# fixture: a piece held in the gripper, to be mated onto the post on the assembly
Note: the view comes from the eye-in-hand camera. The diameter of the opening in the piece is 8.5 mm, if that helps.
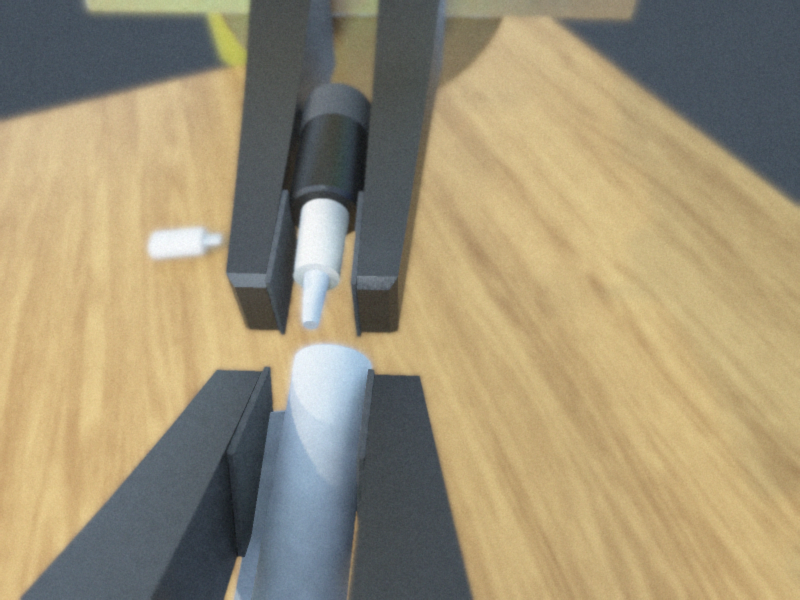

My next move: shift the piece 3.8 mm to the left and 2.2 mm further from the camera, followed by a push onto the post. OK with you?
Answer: Not yet. Tilt the piece's back end 3.6° nearer to the camera, pivoting on its leading end. Then make that move, and push it straight on.
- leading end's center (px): (333, 361)
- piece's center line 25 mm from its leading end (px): (305, 557)
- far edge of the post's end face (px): (310, 329)
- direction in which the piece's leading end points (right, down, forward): [0.07, -0.84, 0.54]
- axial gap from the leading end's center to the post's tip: 6.8 mm
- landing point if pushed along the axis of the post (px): (338, 319)
